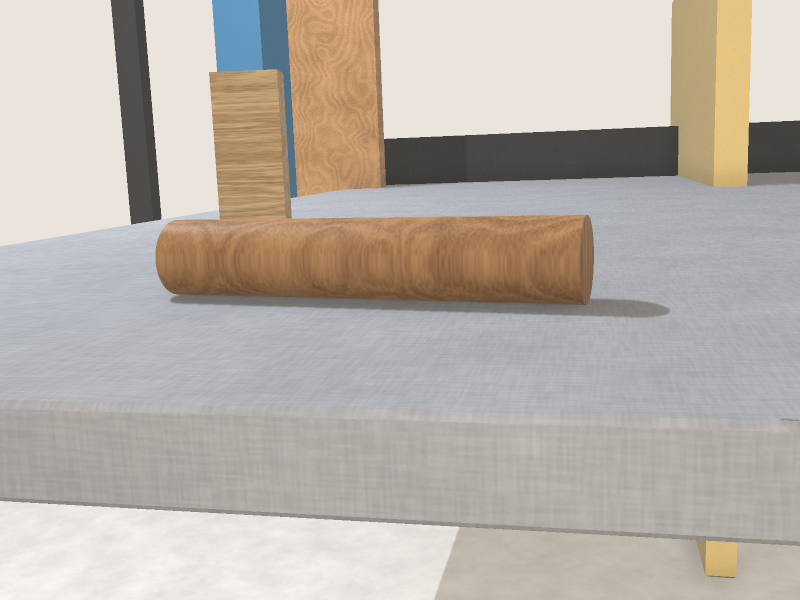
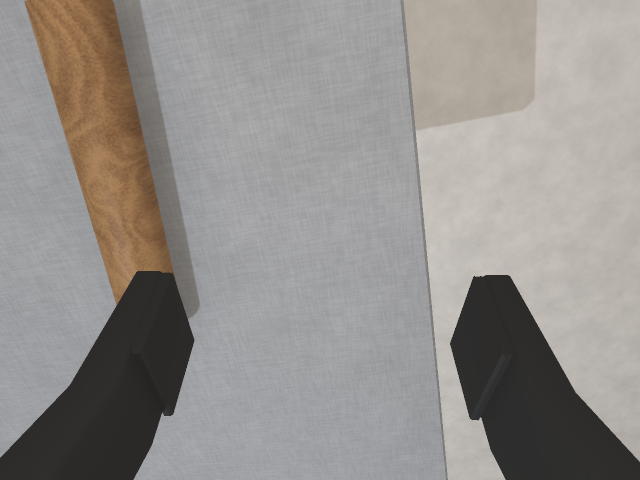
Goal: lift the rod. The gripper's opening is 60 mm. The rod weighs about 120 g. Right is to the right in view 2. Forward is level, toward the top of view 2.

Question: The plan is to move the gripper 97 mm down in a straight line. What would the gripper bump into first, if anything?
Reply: Nothing
